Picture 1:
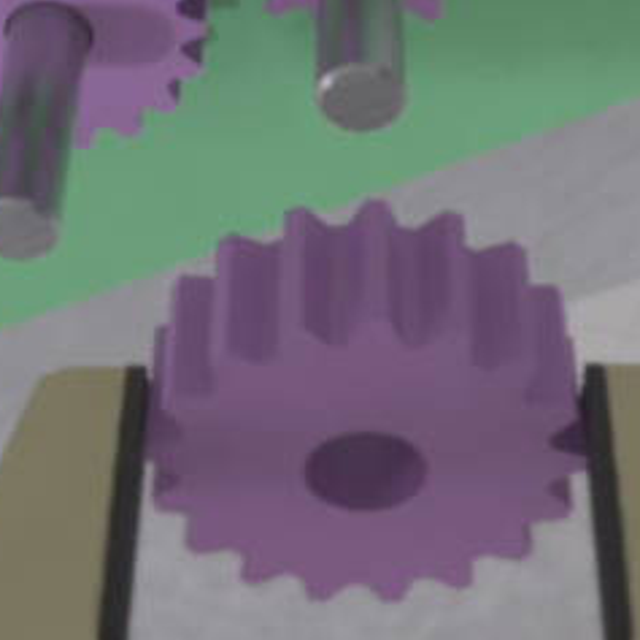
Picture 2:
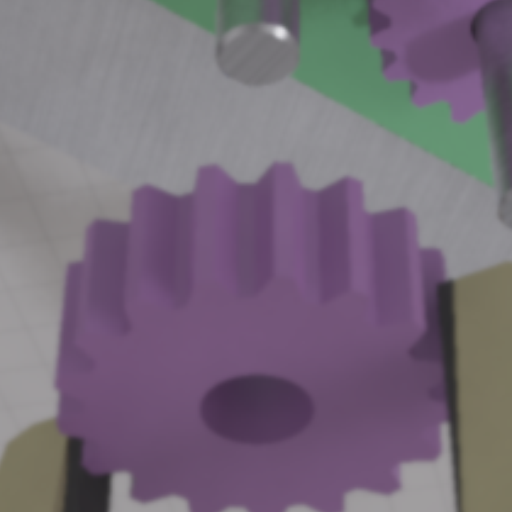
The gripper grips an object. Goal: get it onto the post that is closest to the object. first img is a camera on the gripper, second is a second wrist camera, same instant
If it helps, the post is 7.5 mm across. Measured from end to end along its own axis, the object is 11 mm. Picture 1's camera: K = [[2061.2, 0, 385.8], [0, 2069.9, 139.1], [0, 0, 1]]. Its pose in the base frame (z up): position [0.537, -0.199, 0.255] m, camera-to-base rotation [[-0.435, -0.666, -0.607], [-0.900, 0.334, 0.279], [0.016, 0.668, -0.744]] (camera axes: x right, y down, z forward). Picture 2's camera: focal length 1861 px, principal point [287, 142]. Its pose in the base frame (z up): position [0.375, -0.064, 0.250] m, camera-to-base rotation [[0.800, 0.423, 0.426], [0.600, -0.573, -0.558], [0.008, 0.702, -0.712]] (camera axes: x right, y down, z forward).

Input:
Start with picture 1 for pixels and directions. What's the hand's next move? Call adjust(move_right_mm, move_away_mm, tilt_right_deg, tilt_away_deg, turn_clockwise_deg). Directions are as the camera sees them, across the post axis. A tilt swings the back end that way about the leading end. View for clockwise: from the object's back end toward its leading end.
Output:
adjust(0.0, 0.2, 0, 0, 0)
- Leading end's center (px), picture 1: [363, 351]
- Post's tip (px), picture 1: [361, 102]
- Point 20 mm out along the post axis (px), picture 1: [363, 281]
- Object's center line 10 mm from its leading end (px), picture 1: [365, 461]
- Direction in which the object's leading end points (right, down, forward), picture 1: [-0.02, -0.67, 0.74]
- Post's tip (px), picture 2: [257, 59]
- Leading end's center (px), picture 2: [257, 296]
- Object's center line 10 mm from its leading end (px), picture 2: [257, 400]
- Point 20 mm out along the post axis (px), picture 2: [256, 227]
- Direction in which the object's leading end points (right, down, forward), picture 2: [-0.01, -0.70, 0.71]
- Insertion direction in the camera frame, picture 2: [-0.01, -0.70, 0.71]
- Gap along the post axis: 27.0 mm
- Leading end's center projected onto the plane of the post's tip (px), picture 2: [258, 60]
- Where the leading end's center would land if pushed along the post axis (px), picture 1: [361, 100]
